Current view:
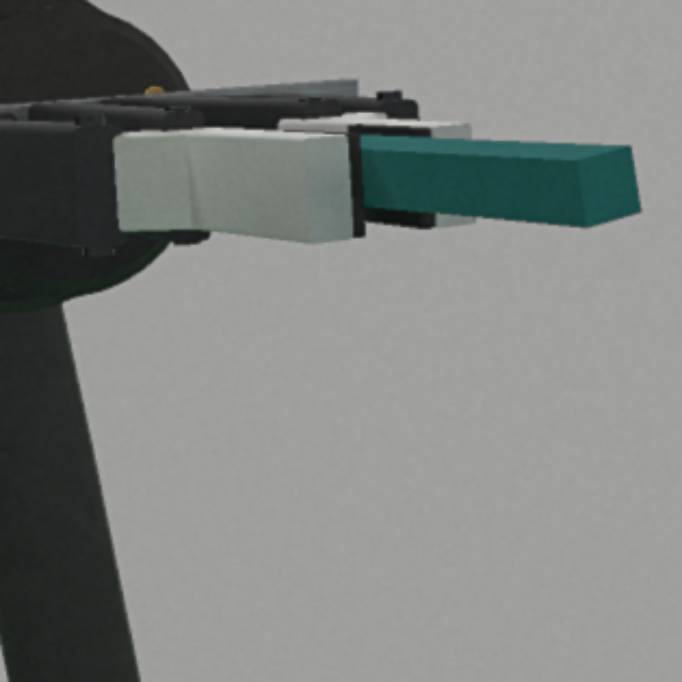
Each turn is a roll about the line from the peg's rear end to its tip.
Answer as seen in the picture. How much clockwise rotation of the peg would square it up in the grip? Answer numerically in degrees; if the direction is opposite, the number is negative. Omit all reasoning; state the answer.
7
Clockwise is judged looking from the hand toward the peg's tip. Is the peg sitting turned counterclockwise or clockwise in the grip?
Clockwise
